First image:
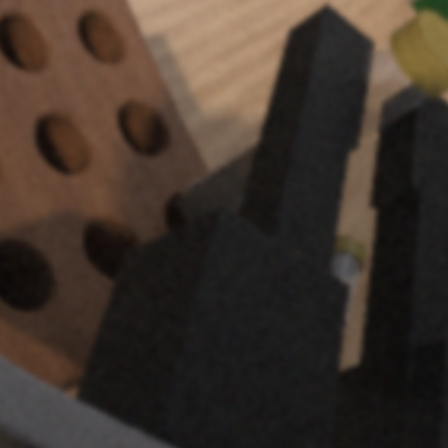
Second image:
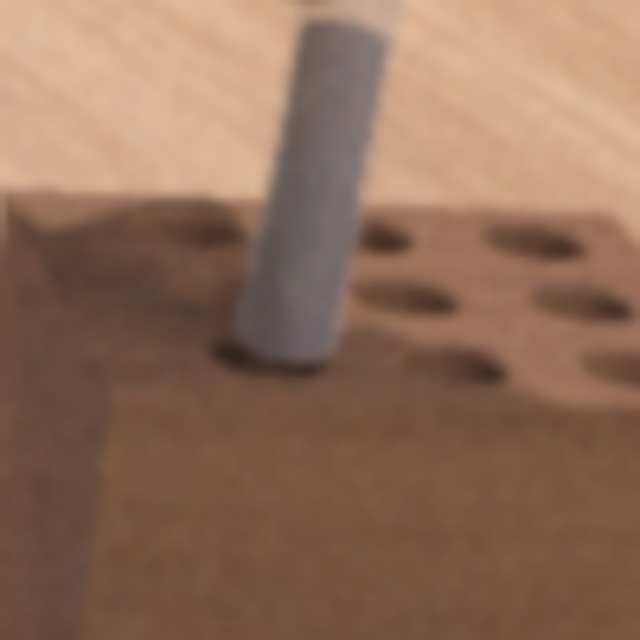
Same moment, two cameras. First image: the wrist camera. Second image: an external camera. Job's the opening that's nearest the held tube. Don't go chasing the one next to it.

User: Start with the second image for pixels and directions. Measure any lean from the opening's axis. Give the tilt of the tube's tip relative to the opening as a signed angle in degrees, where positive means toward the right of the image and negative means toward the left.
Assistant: -3°
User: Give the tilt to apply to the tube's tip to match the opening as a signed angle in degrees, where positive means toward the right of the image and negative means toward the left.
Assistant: +3°
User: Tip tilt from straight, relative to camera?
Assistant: 2° away from the camera.
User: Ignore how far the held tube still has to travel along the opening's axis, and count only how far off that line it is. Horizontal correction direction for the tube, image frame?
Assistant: left
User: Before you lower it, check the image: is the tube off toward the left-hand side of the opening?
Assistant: No
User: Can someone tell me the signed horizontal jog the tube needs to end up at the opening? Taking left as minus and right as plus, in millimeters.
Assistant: -1.7 mm
